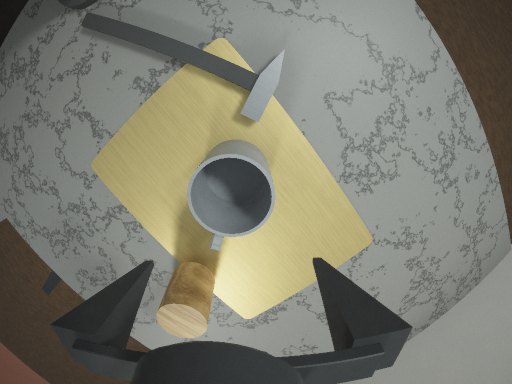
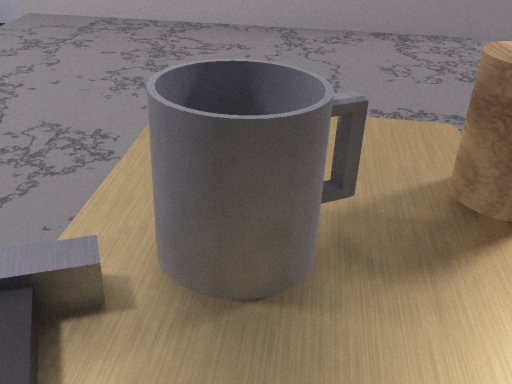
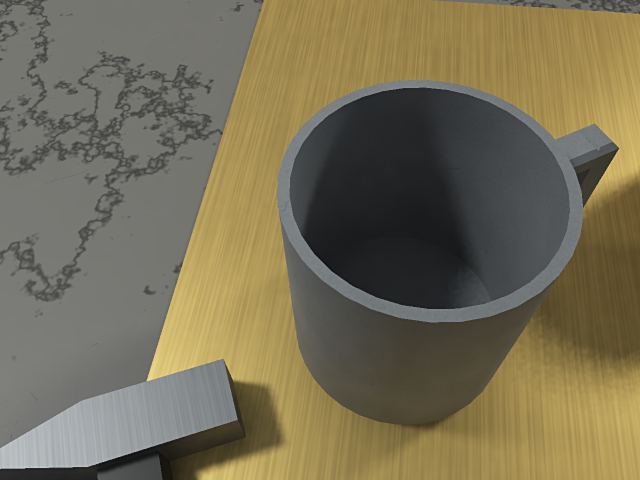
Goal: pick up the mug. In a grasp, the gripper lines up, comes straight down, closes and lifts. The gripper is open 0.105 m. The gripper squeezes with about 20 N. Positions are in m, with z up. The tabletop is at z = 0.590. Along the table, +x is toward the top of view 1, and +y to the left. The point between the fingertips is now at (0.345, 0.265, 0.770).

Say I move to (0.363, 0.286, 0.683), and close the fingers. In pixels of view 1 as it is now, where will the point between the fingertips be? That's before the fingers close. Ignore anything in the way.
(213, 191)

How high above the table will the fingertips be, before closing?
0.093 m

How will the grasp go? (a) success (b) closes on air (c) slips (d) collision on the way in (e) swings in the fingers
b

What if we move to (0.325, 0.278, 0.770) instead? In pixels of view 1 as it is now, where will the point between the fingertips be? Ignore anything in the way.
(213, 286)

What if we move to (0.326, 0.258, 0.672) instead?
(244, 222)

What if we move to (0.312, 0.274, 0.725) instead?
(225, 264)

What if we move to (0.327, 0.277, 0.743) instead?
(218, 261)
